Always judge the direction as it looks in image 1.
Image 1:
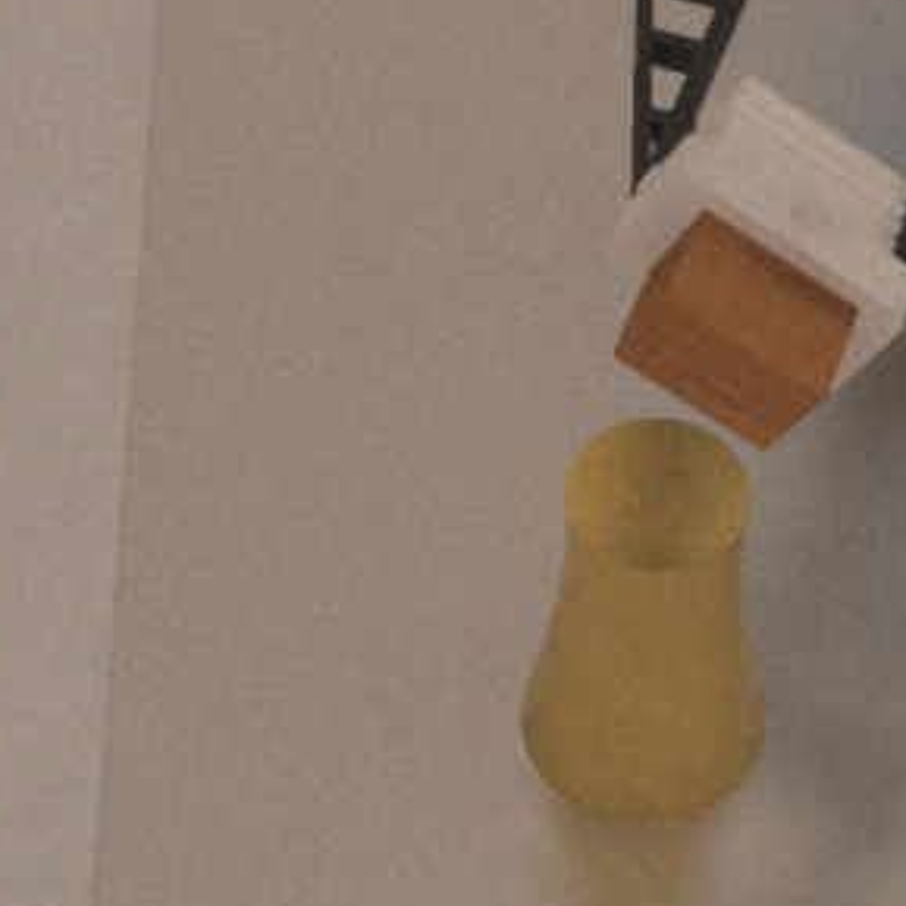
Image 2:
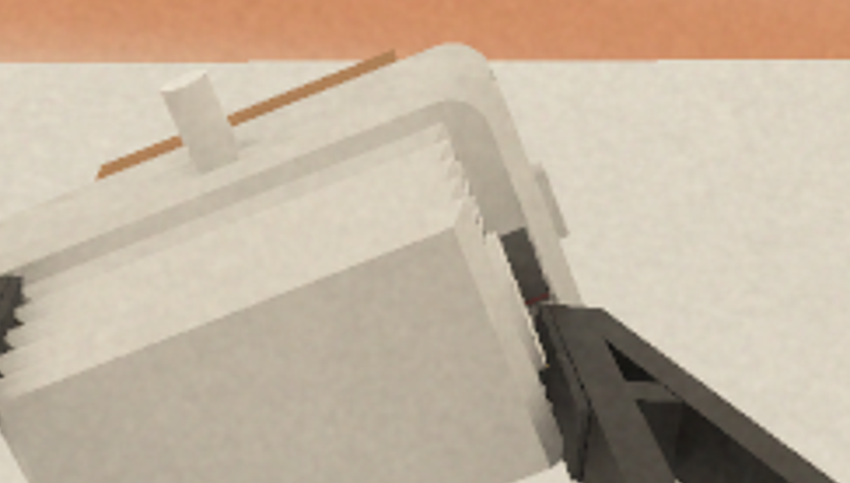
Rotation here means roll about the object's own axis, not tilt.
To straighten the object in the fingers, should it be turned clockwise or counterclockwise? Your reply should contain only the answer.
Counterclockwise
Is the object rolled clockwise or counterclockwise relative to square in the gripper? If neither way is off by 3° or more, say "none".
Clockwise
